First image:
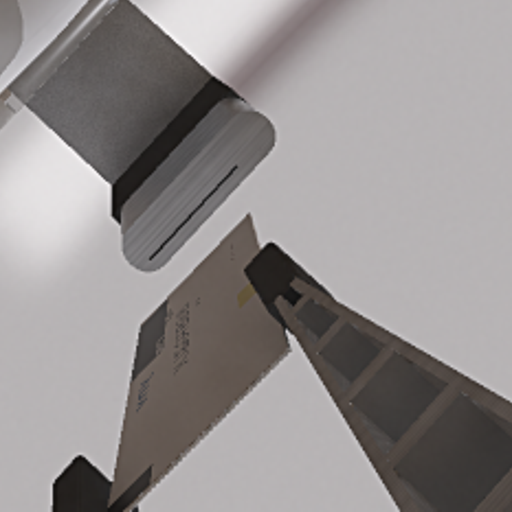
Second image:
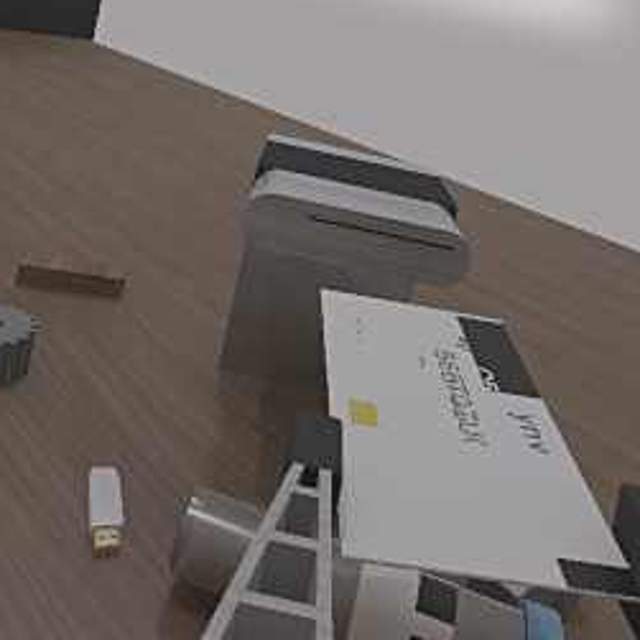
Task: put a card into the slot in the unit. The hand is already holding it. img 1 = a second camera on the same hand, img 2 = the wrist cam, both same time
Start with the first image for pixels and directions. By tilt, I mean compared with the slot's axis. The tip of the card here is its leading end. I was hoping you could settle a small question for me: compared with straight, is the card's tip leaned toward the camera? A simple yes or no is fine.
No
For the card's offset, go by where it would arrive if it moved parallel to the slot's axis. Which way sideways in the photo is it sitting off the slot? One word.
left
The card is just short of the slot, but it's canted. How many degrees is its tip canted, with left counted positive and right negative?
-7°
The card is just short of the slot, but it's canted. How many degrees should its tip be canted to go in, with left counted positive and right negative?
+7°
